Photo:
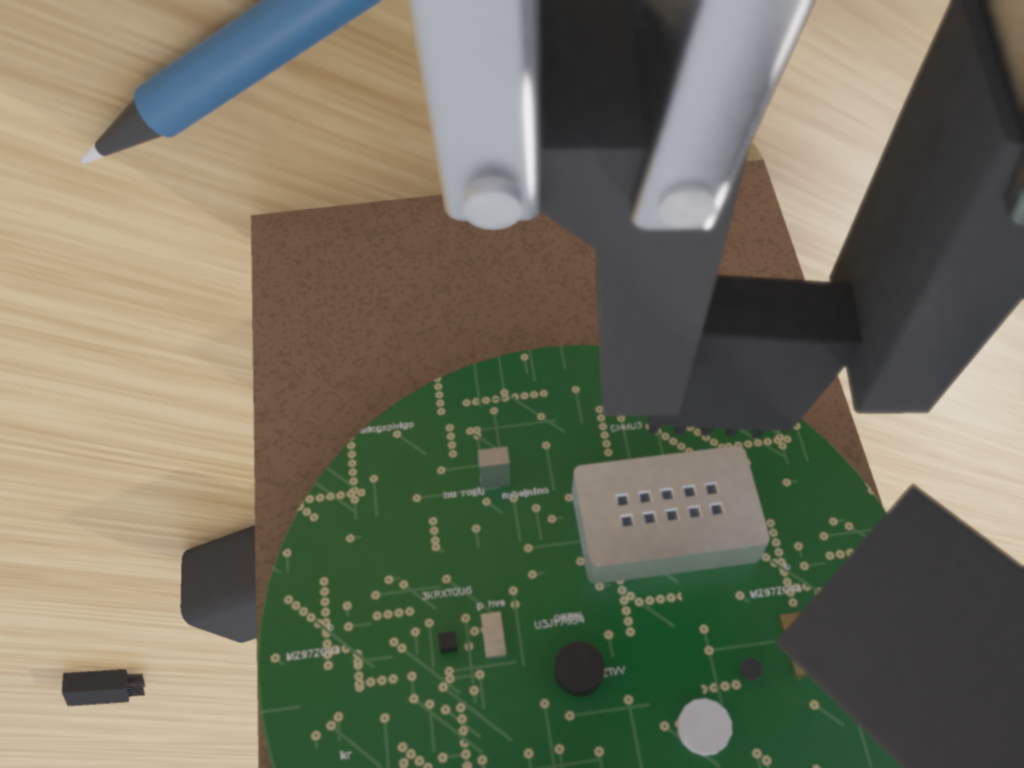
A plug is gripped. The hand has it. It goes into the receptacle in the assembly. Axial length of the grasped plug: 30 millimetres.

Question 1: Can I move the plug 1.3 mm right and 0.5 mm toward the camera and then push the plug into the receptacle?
No. That move goes the wrong way. Swing the plug's tail end 8° left and 3° away from the camera, pivoting on its tip. Roll it 7° counterclockwise, as seen from its tail end. Shift the plug 1.3 mm left and 0.5 mm toward the camera. Then slide it straight in.
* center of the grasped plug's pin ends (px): [703, 420]
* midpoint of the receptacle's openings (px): [669, 504]
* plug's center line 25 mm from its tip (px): [762, 329]
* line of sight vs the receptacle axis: 26°
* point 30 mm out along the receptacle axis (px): [696, 406]
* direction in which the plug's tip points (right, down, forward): [-0.11, 0.44, 0.89]
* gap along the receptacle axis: 26.1 mm
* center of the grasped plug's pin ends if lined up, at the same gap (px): [692, 420]
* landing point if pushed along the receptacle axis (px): [678, 503]
